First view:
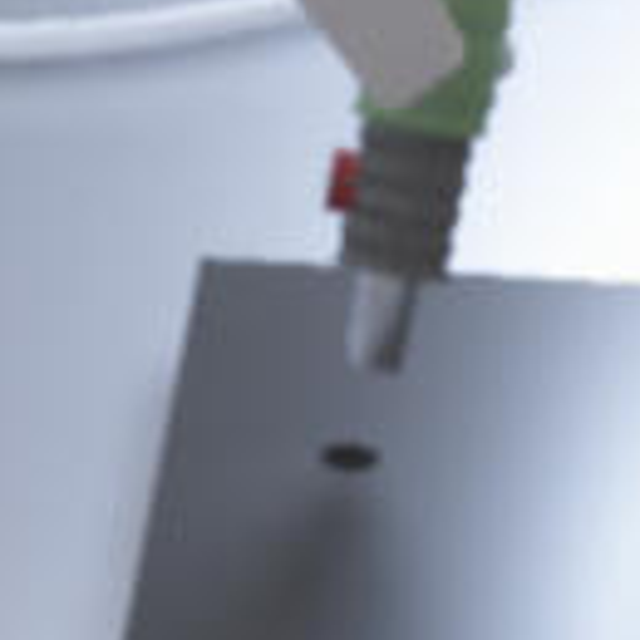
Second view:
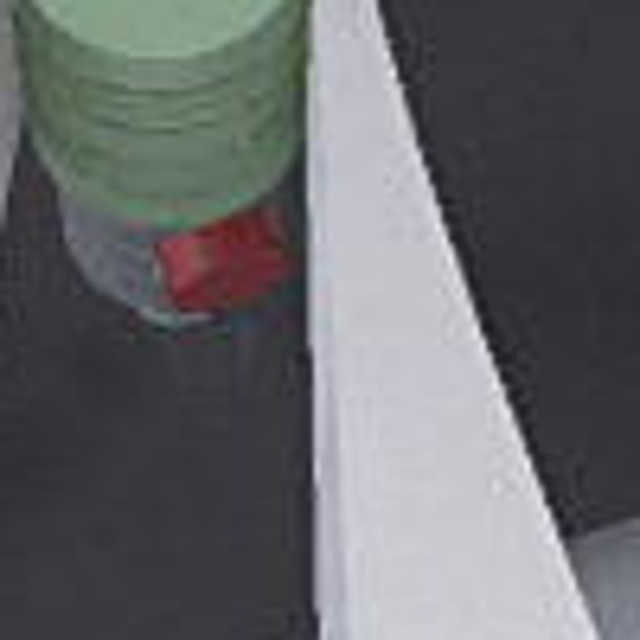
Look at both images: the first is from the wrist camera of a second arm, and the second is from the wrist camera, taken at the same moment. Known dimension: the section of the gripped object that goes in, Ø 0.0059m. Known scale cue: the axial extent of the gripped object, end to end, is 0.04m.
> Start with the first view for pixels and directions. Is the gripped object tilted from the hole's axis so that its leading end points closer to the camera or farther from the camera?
closer
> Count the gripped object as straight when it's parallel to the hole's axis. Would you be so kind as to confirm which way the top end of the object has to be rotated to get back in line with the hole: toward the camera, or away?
Toward
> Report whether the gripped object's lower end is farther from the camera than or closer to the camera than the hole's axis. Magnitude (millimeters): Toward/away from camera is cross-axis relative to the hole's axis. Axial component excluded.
farther, 4 mm
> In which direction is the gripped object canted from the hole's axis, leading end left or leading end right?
left
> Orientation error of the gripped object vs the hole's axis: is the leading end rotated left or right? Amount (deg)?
left, 8 degrees
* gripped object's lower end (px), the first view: (372, 366)
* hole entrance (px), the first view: (349, 457)
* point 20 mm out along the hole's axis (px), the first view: (358, 270)
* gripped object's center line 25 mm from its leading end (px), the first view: (422, 111)
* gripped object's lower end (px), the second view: (176, 279)
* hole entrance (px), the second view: (206, 337)
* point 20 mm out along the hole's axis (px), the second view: (316, 219)
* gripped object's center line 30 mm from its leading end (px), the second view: (164, 37)
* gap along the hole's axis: 8 mm
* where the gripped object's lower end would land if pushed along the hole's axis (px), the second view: (136, 325)
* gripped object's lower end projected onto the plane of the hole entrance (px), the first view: (368, 440)
